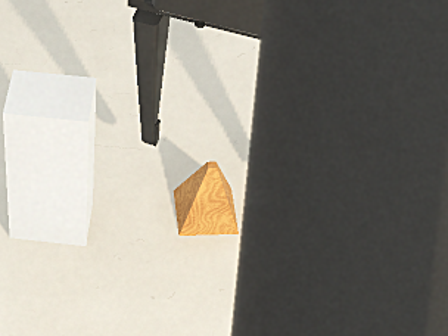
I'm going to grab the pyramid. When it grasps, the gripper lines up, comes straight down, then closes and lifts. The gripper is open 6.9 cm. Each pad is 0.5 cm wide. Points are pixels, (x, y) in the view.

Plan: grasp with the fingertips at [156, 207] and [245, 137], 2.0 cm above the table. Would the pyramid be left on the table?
Yes.
